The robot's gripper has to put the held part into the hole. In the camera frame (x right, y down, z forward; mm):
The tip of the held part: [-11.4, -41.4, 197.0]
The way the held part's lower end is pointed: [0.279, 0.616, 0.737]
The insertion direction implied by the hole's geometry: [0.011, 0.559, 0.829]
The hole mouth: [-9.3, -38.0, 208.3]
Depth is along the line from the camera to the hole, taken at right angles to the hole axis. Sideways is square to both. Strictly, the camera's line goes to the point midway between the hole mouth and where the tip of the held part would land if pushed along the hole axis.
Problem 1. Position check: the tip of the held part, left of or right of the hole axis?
Left

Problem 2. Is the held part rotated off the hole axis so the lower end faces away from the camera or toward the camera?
Toward

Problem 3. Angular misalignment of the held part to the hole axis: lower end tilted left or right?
Right

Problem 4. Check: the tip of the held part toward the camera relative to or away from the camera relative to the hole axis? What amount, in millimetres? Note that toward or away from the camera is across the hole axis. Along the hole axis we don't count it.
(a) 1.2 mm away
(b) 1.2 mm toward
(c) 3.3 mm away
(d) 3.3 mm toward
d
